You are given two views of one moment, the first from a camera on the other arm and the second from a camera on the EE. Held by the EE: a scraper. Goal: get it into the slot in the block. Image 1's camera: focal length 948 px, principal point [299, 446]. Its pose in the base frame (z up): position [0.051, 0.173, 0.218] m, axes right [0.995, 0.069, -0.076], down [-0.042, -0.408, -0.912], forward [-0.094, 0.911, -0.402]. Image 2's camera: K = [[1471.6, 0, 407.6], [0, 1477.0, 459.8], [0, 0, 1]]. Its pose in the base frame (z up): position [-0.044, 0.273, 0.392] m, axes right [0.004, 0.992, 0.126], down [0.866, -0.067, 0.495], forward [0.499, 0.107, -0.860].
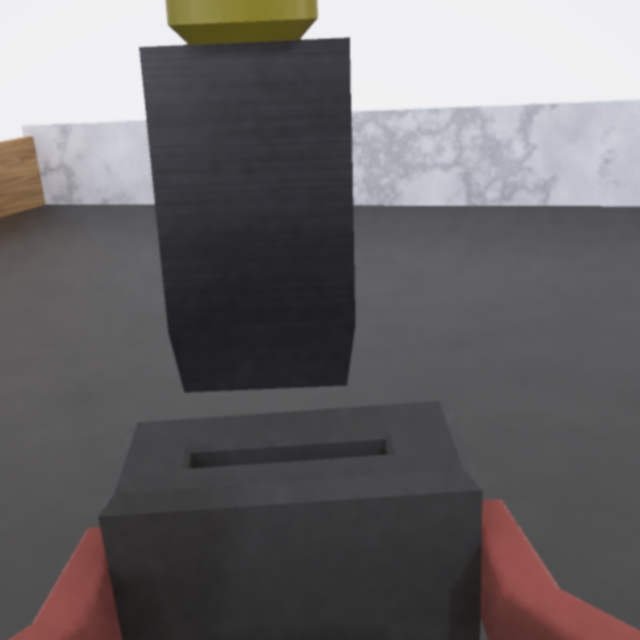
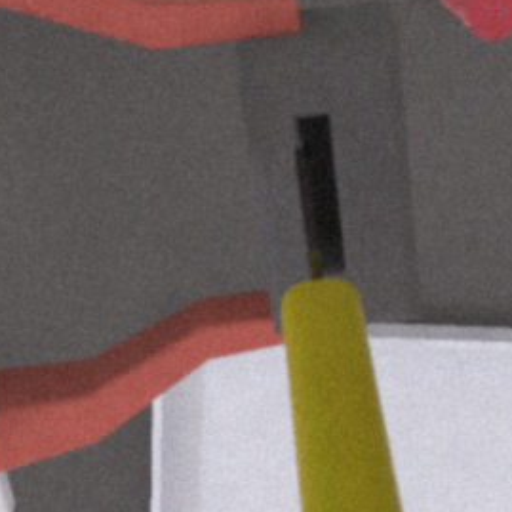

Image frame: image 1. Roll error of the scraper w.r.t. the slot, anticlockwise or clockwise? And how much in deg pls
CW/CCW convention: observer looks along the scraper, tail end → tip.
0°

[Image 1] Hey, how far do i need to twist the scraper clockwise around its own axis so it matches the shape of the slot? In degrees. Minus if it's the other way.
0

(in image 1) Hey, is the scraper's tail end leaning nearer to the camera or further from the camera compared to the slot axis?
further

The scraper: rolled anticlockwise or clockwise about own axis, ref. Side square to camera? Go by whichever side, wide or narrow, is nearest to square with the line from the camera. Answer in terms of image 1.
clockwise

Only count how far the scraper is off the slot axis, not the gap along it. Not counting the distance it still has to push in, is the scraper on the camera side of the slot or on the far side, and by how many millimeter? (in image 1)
On the camera side, 2 mm.

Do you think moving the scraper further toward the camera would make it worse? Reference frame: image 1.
Yes

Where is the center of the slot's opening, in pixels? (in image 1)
[287, 450]

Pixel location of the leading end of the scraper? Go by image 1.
[265, 388]

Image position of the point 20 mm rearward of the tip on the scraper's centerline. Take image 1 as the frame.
[256, 228]

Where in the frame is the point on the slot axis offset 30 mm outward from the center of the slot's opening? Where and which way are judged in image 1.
[267, 225]

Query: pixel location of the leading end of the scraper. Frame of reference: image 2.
[306, 211]

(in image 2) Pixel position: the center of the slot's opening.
[322, 198]

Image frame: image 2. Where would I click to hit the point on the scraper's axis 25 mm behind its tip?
[316, 280]

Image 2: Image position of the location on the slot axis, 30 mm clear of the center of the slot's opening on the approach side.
[328, 271]

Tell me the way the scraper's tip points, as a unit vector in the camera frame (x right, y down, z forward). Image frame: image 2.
[-0.12, -0.53, 0.84]

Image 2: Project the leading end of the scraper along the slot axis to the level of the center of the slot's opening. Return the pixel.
[304, 188]

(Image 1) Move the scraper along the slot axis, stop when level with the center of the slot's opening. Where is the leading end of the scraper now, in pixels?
[272, 460]

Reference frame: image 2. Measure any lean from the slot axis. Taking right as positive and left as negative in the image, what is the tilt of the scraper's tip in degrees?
-2°

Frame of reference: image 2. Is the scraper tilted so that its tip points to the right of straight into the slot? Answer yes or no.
no

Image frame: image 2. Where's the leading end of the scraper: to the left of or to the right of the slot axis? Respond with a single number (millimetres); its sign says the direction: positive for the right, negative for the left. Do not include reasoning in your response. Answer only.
-3

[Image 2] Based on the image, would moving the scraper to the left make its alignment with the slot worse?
Yes
